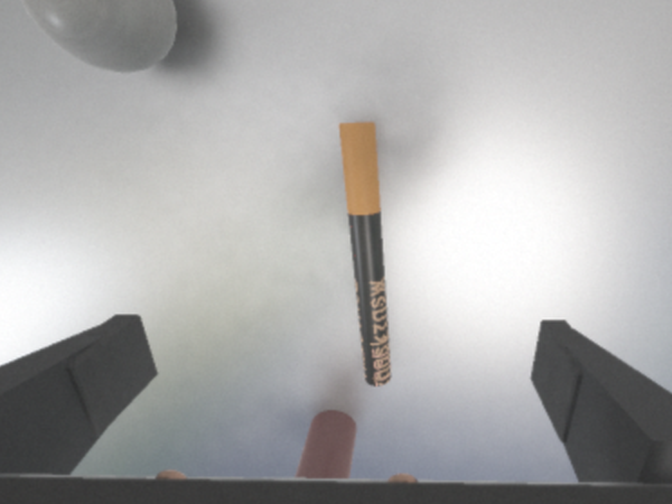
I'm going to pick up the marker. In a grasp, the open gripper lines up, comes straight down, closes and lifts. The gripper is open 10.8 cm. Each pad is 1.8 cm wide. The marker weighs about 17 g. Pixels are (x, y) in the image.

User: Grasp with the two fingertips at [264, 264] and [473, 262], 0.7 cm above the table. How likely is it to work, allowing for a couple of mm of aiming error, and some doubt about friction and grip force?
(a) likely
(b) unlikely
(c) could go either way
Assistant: a
